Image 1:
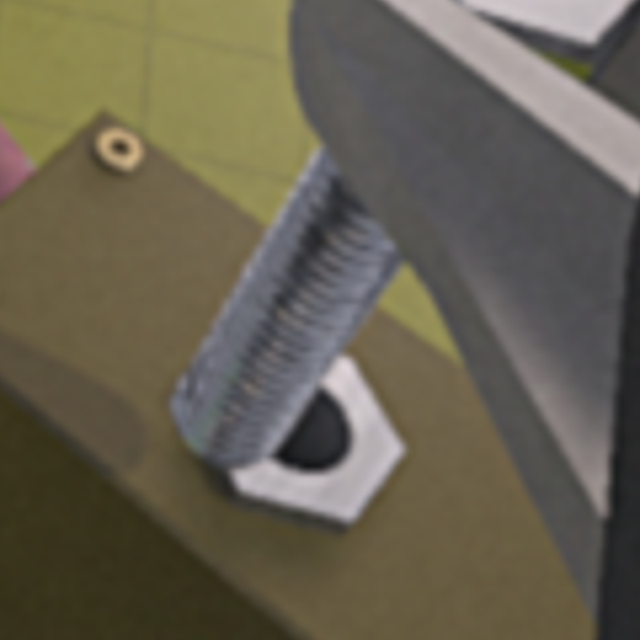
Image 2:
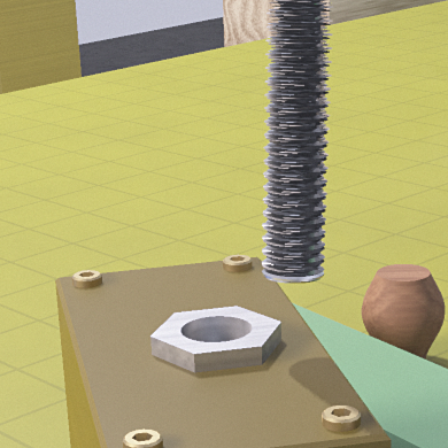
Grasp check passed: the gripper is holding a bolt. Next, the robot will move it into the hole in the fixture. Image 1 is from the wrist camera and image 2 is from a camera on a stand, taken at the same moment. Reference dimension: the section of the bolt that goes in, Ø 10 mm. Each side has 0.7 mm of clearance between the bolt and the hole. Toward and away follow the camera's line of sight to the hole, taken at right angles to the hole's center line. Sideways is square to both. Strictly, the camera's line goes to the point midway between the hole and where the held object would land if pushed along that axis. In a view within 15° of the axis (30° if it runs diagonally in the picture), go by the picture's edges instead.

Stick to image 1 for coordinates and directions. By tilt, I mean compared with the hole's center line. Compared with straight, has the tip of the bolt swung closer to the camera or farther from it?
farther
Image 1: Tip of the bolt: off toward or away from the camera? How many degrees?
Away, 5°
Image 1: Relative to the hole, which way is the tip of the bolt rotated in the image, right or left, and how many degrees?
Left, 4 degrees
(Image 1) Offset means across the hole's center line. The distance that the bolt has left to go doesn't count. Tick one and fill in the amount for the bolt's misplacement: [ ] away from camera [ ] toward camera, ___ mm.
Toward camera, 10.9 mm
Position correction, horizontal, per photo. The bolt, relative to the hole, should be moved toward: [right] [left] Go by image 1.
Right
